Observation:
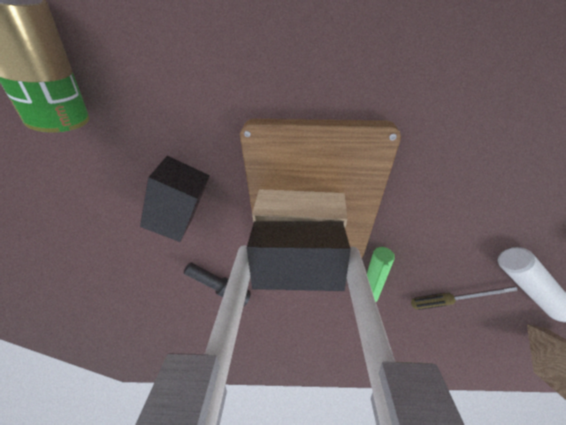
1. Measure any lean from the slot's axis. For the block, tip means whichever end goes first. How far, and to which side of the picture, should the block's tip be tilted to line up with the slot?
3° to the right
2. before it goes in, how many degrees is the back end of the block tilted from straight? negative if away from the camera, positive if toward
+13°
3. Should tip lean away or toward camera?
toward
